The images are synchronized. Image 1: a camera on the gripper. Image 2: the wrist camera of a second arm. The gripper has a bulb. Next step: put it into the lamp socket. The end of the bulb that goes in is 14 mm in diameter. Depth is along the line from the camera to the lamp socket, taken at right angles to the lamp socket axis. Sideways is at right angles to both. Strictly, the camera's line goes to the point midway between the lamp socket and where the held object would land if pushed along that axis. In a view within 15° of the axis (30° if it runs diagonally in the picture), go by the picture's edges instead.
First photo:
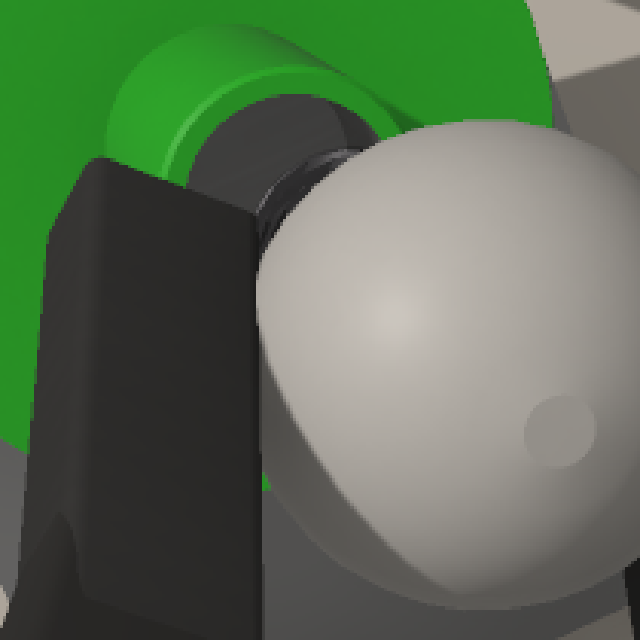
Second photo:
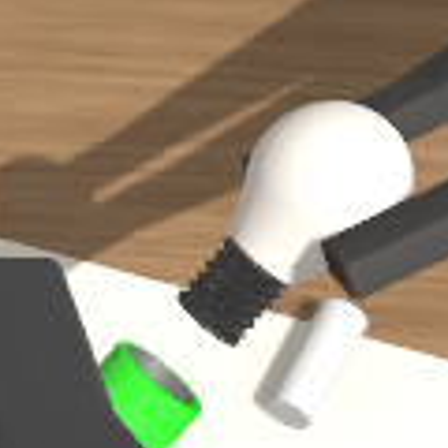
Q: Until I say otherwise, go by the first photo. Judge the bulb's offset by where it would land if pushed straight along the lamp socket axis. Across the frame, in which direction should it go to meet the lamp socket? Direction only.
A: left
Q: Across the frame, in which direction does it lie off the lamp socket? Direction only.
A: right
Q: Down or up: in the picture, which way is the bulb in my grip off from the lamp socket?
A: down
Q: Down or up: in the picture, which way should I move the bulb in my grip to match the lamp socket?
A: up
